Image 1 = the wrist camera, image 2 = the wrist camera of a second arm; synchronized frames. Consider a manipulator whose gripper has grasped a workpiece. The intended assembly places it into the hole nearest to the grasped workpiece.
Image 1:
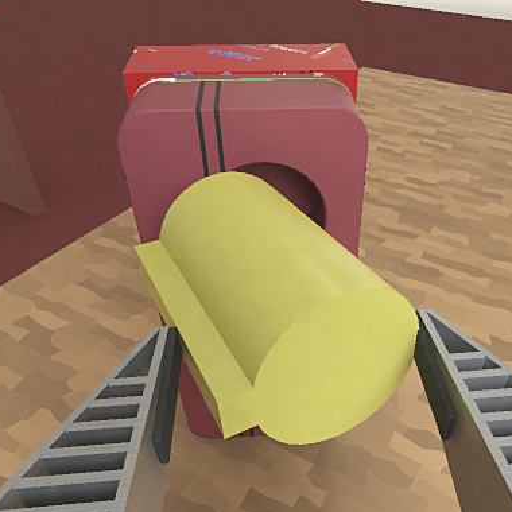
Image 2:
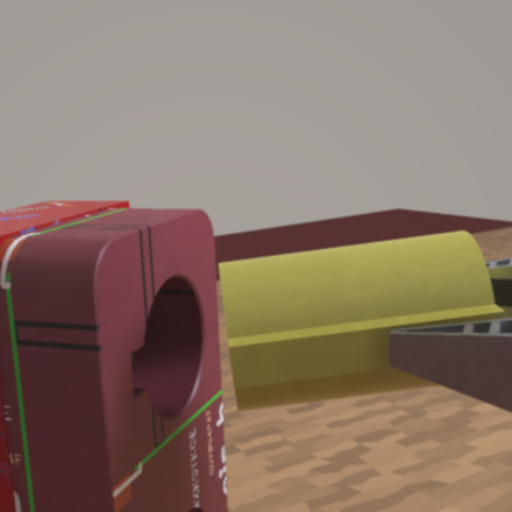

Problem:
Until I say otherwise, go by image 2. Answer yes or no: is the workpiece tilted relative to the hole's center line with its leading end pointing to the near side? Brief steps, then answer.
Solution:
If it were straight, the workpiece would be seen about 69° from end-on
It's seen about 89° from end-on
Its tail end leans 89 - 69 = 20° to the far side, so its leading end points to the near side
Answer: Yes
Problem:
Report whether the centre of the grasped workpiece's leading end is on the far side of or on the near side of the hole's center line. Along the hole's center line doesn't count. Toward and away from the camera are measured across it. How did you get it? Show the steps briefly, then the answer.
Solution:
Image 2: leading end at (228, 337), hole at (176, 347)
Image 1: leading end at (227, 238), hole at (265, 221)
Let g be the gap along the axis, d the offset away from image 2's camera, and s the offset downward in image 2
s ≈ -3.8 mm
In image 2 it looks 13.6 mm out along the axis: 0.91 g + 0.42 d = 13.6
In image 1 it looks -11.5 mm across the axis (right is positive): 0.95 d - 0.31 s = -11.5
Solving: g = 21.1 mm, d = -13.3 mm
Answer: Near side
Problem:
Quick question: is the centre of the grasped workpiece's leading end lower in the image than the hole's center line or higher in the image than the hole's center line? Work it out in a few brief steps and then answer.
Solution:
Leading end at (228, 337), hole at (176, 347)
Gap along the axis ≈ 21.2 mm
Pushed straight in, it lands at (157, 332)
Its miss has a component of 13.4 px toward the top of the picture
Scale that way ≈ 3.51 px/mm
Offset = 13.4 / 3.51 = 3.8 mm
Answer: Higher
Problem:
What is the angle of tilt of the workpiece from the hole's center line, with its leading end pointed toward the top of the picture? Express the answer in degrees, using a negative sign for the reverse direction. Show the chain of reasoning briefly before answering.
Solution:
Leading end at (228, 337)
50 mm back along its center line: (414, 313)
If it were straight, that would be at (418, 349)
The difference has a component of 38.6 px toward the top of the picture
At about 3.91 px/mm, that's 38.6 / 3.91 = 9.9 mm
Its tail end leans asin(9.9 / 50) = 11° that way, so its leading end points toward the bottom of the picture
Answer: -11
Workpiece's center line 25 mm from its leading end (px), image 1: (261, 279)
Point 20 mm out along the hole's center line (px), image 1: (267, 255)
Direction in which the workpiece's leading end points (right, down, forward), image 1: [-0.48, -0.54, 0.69]
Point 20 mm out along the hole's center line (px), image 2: (240, 351)
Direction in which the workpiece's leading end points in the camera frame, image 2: [-0.99, 0.13, 0.03]
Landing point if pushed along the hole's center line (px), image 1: (228, 202)
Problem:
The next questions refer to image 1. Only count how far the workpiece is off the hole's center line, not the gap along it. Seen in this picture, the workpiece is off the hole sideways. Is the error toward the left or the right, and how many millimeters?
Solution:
Toward the left, 12.0 mm
